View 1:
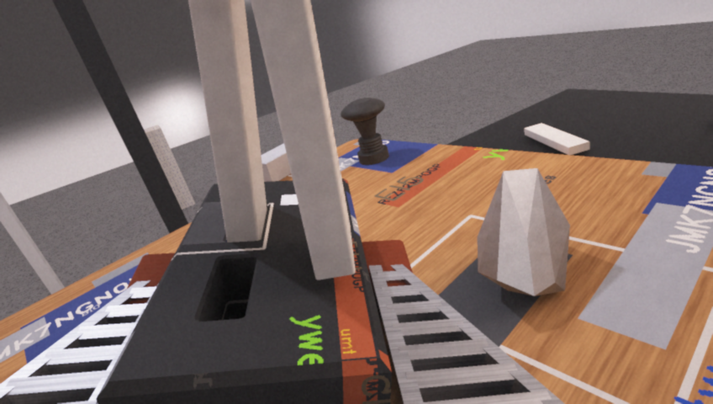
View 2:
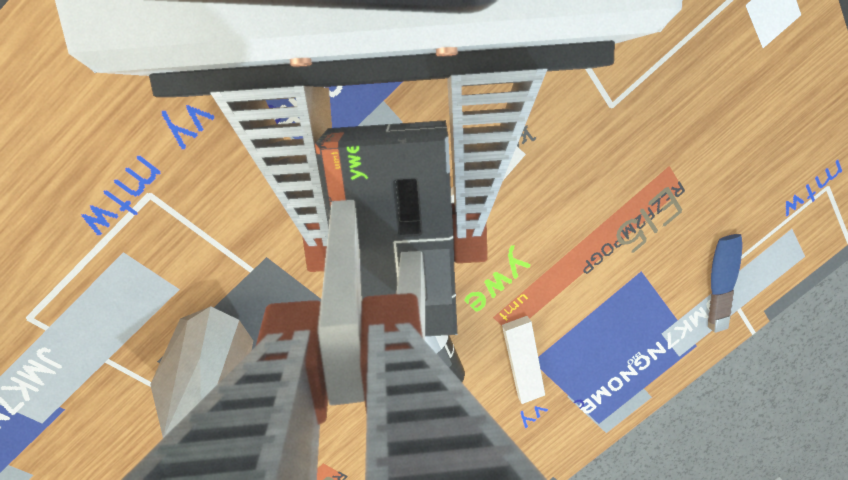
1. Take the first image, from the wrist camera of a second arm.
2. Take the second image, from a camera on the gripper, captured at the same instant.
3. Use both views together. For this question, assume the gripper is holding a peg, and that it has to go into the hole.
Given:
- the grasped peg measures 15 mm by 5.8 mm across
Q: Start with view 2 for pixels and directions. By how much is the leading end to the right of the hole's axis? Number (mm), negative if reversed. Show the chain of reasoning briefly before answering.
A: Leading end at (345, 228), hole at (407, 208)
Gap along the axis ≈ 2.9 mm
Pushed straight in, it lands at (347, 223)
Its miss has a component of 54.3 px left
Scale that way ≈ 3.87 px/mm
Offset = 54.3 / 3.87 = 14.0 mm
So: -14.0

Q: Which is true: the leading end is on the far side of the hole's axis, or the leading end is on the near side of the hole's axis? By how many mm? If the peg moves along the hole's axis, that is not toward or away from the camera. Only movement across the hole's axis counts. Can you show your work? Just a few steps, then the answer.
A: View 2: leading end at (345, 228), hole at (407, 208)
View 1: leading end at (334, 248), hole at (230, 283)
Let g be the gap along the axis, d the offset away from view 2's camera, and s the offset to the right in view 2
s ≈ -14.0 mm
In view 2 it looks 6.7 mm out along the axis: 0.37 g + 0.92 d + 0.14 s = 6.7
In view 1 it looks 1.9 mm out along the axis: 0.82 g + 0.47 d + 0.31 s = 1.9
Solving: g = 2.9 mm, d = 8.3 mm
So: far side, 8.3 mm

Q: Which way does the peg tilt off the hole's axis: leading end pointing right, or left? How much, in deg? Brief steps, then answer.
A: Leading end at (345, 228)
50 mm back along its center line: (343, 344)
If it were straight, that would be at (300, 350)
The difference has a component of 40.7 px right
At about 6.17 px/mm, that's 40.7 / 6.17 = 6.6 mm
Its rear end leans asin(6.6 / 50) = 8° that way, so its leading end points left
So: left, 8 deg

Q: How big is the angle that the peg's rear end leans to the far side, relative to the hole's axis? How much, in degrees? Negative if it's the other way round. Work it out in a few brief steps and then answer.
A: If it were straight, the peg would be seen about 25° from end-on
It's seen about 22° from end-on
Its rear end leans 25 - 22 = 3° to the near side, so its leading end points to the far side
So: -3

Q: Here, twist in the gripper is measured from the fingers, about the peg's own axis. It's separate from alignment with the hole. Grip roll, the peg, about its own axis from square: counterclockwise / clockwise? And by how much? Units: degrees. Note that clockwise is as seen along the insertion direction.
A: 0 deg

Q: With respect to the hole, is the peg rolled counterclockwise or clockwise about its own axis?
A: clockwise
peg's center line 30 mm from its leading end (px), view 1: (294, 49)
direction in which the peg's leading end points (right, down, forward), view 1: [0.14, 0.89, 0.44]
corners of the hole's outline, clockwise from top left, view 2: (392, 180), (416, 178), (421, 234), (397, 235)
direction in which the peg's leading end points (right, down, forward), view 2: [-0.14, -0.40, 0.90]
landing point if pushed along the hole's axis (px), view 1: (334, 264)
